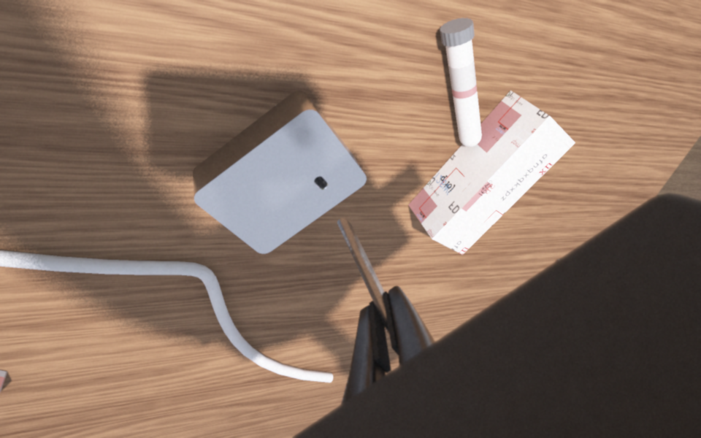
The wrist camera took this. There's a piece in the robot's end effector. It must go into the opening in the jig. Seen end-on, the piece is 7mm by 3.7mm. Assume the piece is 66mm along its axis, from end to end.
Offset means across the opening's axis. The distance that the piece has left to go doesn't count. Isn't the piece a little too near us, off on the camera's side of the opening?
Yes
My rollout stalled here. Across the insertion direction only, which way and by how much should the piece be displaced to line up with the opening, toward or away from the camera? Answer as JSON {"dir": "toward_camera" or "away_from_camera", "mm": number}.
{"dir": "away_from_camera", "mm": 3.2}
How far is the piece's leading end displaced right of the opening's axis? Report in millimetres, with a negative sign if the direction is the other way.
1.5
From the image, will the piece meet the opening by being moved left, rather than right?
Yes
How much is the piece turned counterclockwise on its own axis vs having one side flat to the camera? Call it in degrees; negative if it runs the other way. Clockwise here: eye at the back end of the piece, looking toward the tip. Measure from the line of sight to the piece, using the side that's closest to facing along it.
15
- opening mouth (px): (321, 183)
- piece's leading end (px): (344, 223)
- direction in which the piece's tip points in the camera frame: [-0.30, -0.60, 0.74]
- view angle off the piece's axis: 43°
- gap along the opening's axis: 34.2 mm
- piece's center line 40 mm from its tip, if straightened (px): (381, 302)
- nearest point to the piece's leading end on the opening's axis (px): (343, 231)
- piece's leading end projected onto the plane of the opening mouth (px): (321, 176)
